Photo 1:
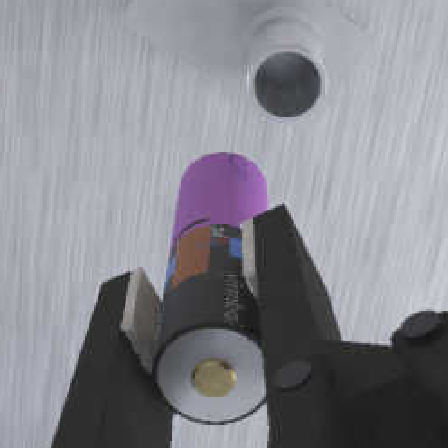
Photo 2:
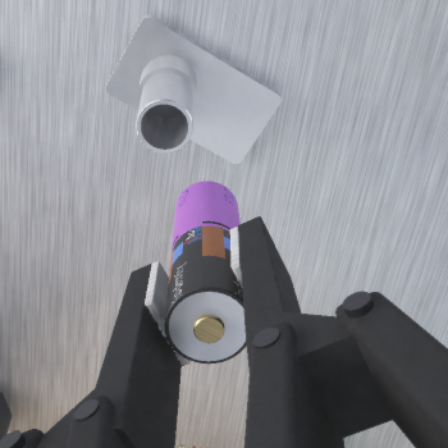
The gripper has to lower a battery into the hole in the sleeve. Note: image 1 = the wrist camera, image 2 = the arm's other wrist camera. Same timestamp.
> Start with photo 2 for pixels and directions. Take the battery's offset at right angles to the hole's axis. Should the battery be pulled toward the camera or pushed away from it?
pushed
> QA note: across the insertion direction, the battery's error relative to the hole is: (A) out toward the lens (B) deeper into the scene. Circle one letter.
A
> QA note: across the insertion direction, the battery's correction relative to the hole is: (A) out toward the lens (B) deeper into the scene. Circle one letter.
B
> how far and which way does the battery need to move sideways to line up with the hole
15.0 mm left
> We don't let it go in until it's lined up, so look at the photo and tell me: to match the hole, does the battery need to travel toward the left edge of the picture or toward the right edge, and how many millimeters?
Toward the left edge, 15.0 mm
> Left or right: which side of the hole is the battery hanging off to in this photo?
right
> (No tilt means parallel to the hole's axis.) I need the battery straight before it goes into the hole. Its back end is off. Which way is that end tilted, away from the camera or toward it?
Toward the camera.
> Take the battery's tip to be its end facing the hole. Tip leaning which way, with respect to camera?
Away from the camera.
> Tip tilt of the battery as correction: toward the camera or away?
As correction, the tip should be tilted 5° toward the camera.
